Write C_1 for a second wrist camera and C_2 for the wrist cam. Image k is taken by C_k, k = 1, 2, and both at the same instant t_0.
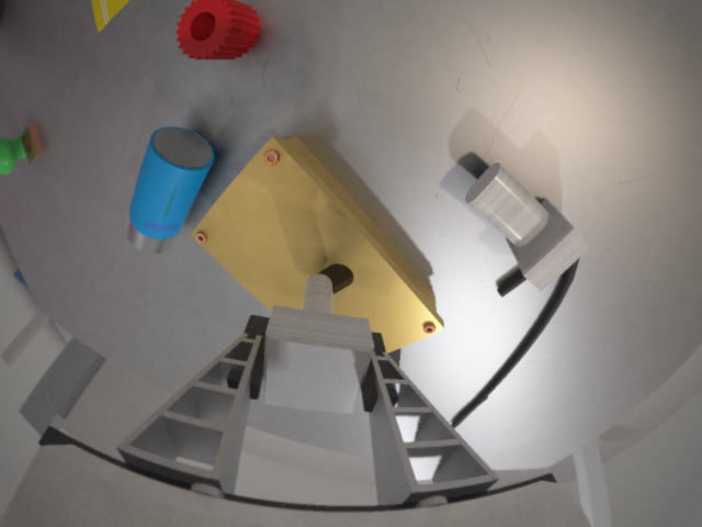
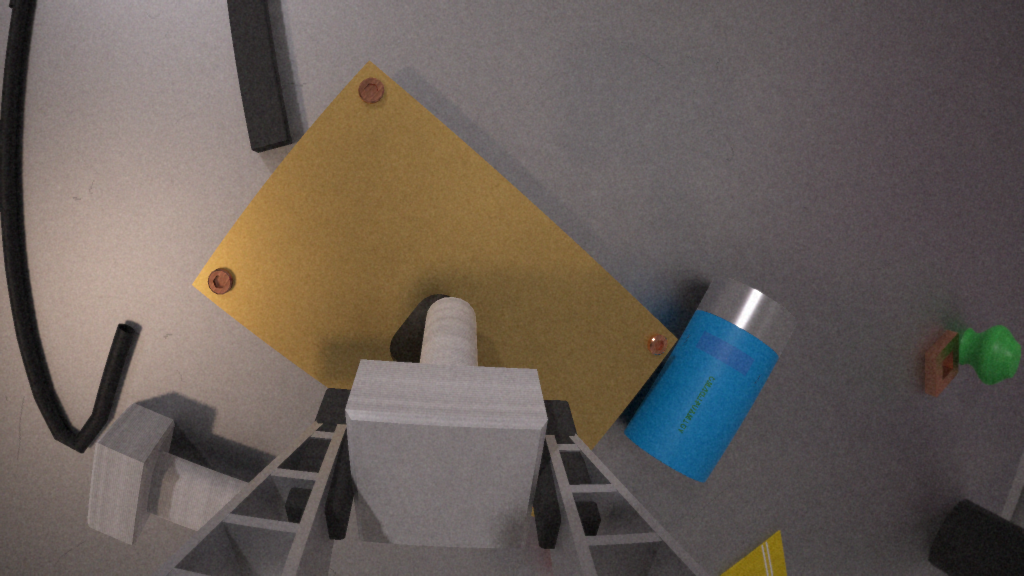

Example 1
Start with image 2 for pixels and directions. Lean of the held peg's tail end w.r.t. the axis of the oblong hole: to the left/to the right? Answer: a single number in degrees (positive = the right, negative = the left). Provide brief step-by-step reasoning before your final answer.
Tip at (450, 337)
50 mm back along its center line: (443, 491)
If it were straight, that would be at (513, 423)
The difference has a component of 68.1 px to the left
At about 6.51 px/mm, that's 68.1 / 6.51 = 10.5 mm
Its tail end leans asin(10.5 / 50) = 12° that way, so its tip points to the right
Answer: -12

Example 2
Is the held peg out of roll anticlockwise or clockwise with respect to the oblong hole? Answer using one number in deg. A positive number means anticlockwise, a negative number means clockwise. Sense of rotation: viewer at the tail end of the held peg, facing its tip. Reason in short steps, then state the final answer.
Across its tip, its midline runs from (425, 335) to (474, 338)
Matched to the oblong hole, that would run from (431, 322) to (468, 351)
So it's rolled about 38° anticlockwise
Answer: 38

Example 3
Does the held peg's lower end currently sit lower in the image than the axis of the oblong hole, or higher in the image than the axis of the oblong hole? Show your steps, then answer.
Tip at (450, 337), oblong hole at (427, 334)
Gap along the axis ≈ 10.0 mm
Pushed straight in, it lands at (442, 327)
Its miss has a component of 6.2 px toward the top of the picture
Scale that way ≈ 3.87 px/mm
Offset = 6.2 / 3.87 = 1.6 mm
Answer: Higher

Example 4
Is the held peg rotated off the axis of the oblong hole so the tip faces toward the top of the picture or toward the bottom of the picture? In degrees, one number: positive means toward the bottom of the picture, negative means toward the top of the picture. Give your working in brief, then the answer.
Tip at (450, 337)
50 mm back along its center line: (443, 491)
If it were straight, that would be at (513, 423)
The difference has a component of 67.1 px toward the bottom of the picture
At about 5.76 px/mm, that's 67.1 / 5.76 = 11.6 mm
Its tail end leans asin(11.6 / 50) = 13° that way, so its tip points toward the top of the picture
Answer: -13

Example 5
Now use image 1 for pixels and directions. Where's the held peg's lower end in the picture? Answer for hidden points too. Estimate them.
(317, 295)

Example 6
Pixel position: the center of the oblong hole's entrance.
(331, 280)

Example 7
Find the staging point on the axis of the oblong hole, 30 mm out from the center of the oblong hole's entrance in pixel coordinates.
(314, 329)

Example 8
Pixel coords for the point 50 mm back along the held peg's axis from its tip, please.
(313, 380)

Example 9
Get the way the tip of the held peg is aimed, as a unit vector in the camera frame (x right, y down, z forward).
[-0.08, -0.39, 0.92]

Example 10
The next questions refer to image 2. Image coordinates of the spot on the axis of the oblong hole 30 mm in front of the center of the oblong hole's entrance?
(448, 372)

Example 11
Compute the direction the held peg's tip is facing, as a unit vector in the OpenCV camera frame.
[-0.08, -0.39, 0.92]

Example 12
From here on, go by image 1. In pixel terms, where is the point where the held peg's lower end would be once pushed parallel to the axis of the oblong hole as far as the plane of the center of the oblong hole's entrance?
(322, 281)
